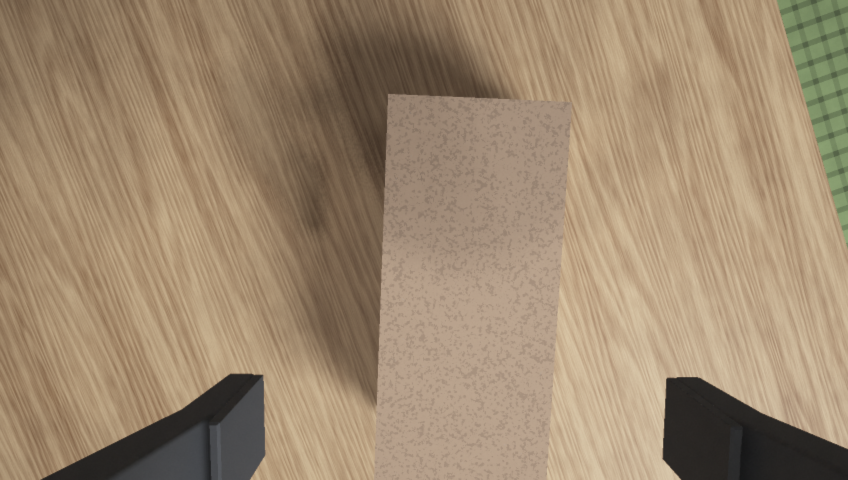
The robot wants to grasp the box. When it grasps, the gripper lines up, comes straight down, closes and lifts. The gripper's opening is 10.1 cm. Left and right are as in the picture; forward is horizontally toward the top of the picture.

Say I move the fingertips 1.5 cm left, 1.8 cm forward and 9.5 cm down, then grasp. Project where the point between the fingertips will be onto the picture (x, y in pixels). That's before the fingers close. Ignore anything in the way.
[413, 281]

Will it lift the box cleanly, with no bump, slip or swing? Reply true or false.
false
